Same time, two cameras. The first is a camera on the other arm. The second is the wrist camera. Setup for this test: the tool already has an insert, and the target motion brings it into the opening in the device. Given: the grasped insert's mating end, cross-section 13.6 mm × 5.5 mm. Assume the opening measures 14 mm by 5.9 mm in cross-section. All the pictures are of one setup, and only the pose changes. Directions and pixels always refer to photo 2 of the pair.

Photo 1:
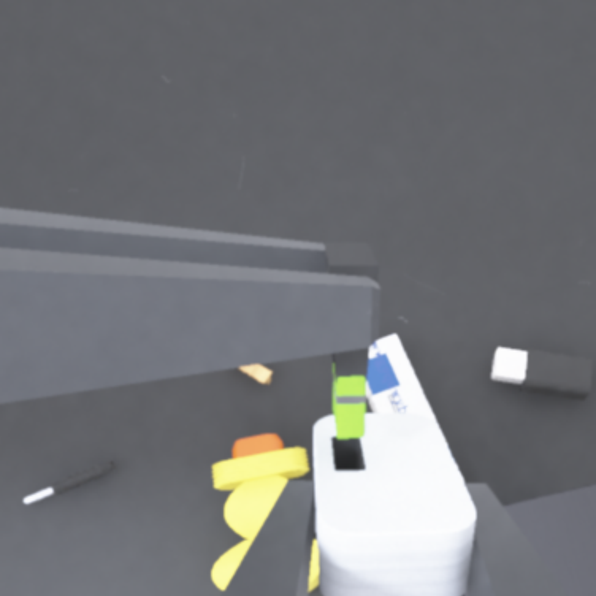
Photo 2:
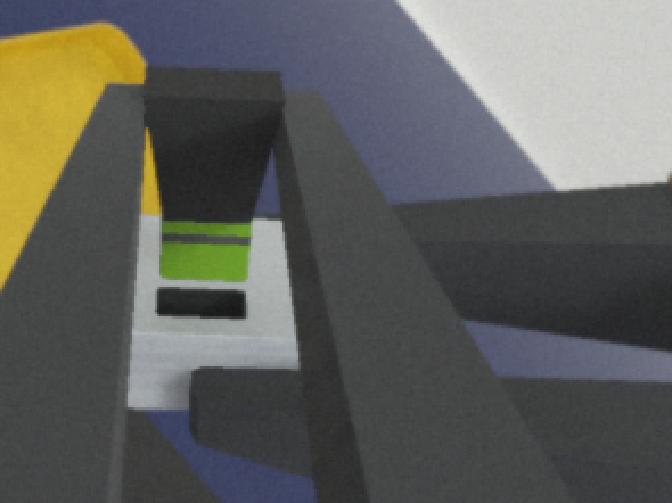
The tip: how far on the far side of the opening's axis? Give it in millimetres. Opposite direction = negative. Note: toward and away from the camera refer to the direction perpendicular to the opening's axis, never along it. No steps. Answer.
0.0
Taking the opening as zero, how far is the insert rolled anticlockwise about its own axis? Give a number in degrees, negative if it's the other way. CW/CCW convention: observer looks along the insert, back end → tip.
0.0
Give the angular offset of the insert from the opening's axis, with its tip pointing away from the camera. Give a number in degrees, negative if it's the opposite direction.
0.0
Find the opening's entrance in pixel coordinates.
[201, 302]

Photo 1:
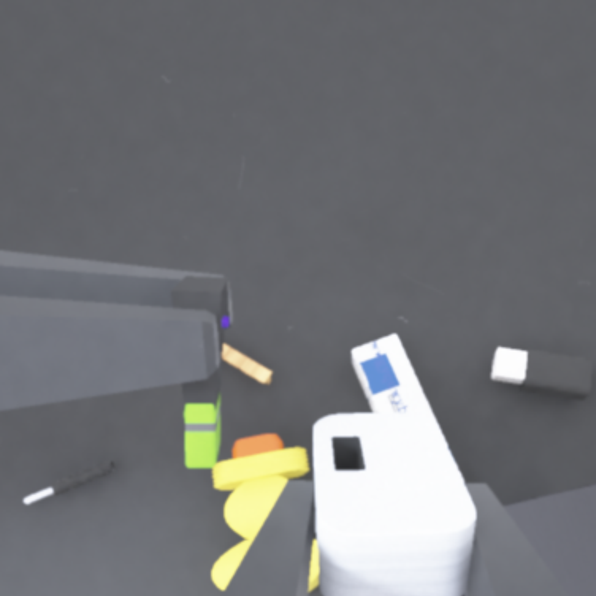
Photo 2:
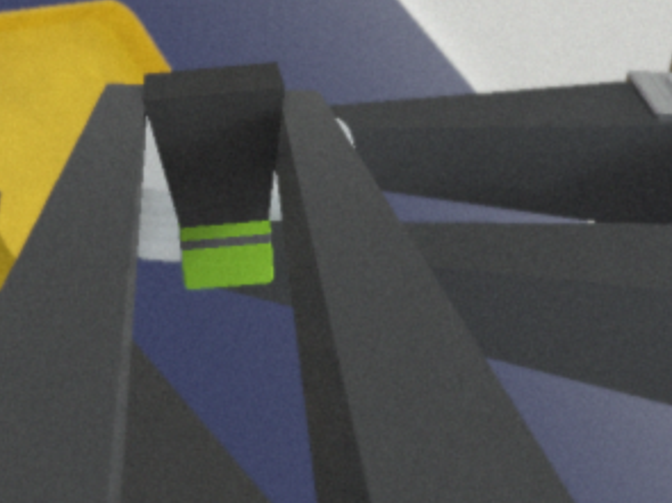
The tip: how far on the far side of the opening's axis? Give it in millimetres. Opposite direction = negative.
-28.5
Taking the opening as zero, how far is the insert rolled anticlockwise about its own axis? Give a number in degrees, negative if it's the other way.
2.7
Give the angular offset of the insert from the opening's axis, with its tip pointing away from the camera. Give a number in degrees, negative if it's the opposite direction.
-2.9
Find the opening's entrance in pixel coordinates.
[216, 168]

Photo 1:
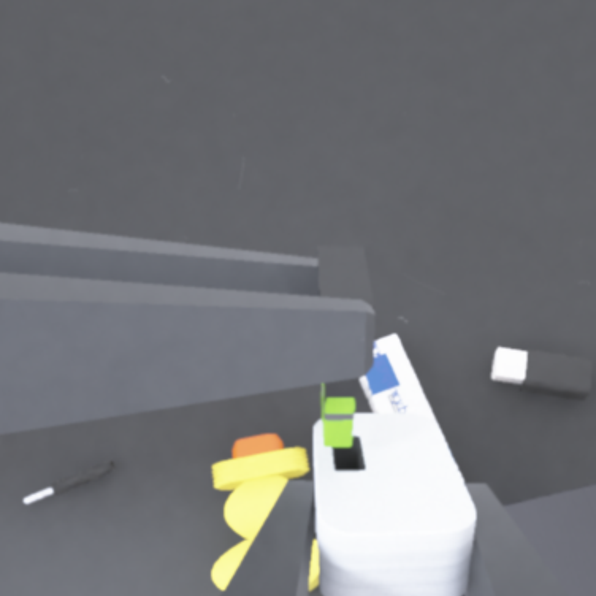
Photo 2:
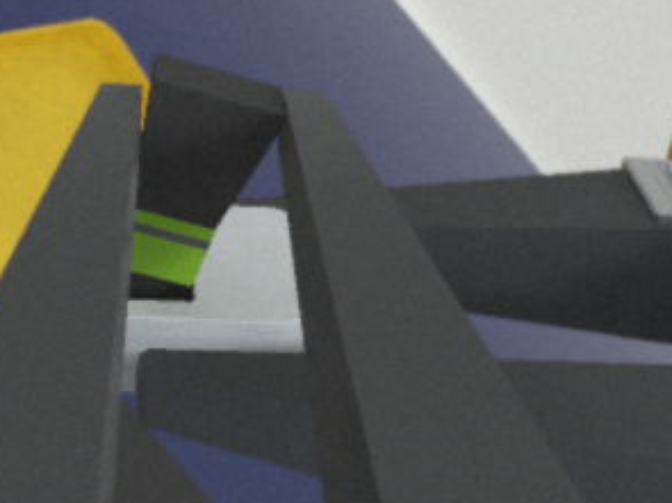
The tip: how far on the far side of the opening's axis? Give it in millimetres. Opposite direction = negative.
-2.5
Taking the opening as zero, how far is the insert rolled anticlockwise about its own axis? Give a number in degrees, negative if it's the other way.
0.0
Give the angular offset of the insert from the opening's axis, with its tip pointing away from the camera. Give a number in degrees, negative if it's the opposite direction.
-1.0
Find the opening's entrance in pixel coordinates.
[150, 285]

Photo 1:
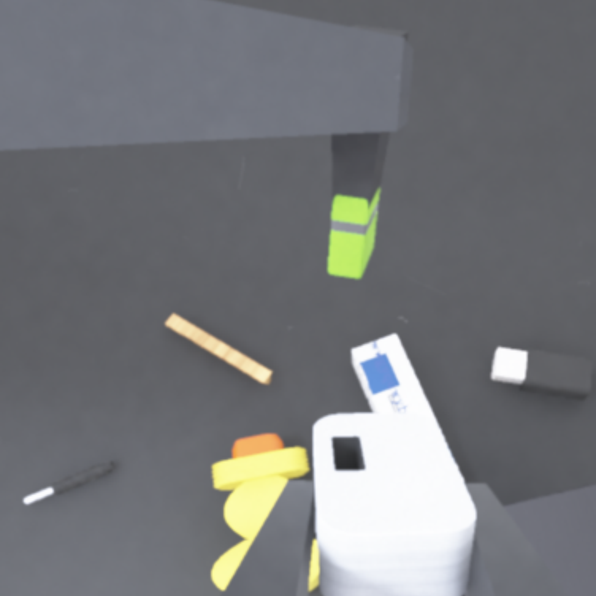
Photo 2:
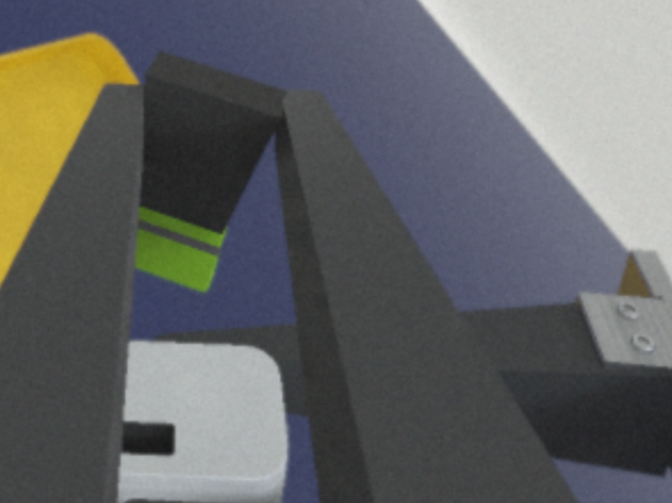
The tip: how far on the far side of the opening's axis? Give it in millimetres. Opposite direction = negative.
-0.2
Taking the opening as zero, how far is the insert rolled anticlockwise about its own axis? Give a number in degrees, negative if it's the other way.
-14.1
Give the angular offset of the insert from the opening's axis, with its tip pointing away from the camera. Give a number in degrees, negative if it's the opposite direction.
-3.4
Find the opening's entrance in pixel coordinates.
[134, 437]
